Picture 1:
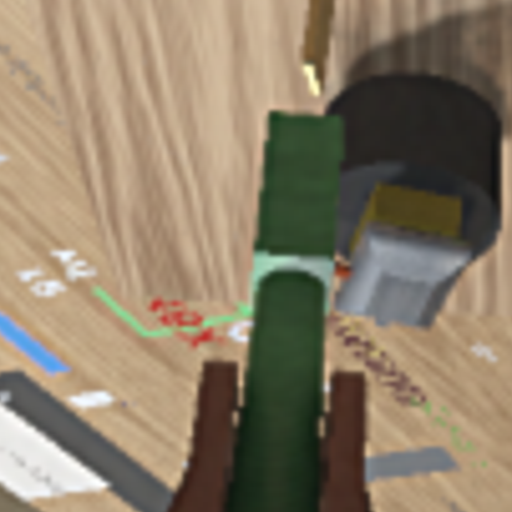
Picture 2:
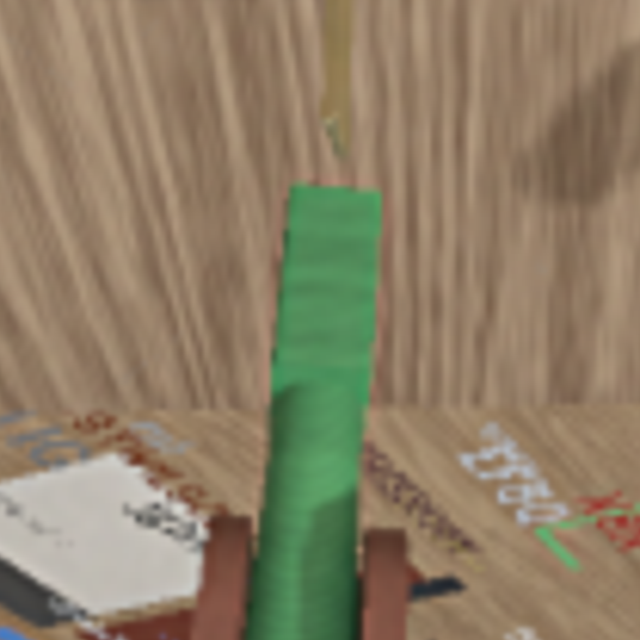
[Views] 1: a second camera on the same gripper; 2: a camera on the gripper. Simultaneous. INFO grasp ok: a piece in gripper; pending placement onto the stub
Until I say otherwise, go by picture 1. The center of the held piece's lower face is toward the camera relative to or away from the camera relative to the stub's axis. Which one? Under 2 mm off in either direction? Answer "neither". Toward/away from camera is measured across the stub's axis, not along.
neither
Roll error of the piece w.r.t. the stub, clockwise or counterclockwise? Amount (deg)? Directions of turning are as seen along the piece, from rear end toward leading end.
Clockwise, 16°
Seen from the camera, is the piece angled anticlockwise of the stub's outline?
No
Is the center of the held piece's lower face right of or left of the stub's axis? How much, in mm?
0.0 mm
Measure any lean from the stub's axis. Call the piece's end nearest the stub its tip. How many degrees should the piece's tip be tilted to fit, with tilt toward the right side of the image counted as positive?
2°
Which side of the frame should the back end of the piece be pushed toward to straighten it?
Left
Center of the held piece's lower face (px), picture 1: [302, 146]
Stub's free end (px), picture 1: [312, 79]
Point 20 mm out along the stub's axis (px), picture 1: [290, 244]
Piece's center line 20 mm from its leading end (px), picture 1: [287, 331]
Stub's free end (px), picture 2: [335, 140]
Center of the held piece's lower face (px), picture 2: [332, 229]
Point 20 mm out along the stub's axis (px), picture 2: [328, 356]
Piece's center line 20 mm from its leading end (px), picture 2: [314, 459]
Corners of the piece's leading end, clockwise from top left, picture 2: [289, 180], [383, 187], [372, 275], [285, 268]
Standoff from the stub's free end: 8.6 mm
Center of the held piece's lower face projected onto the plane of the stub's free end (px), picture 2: [335, 140]
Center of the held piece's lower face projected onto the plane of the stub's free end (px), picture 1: [311, 79]
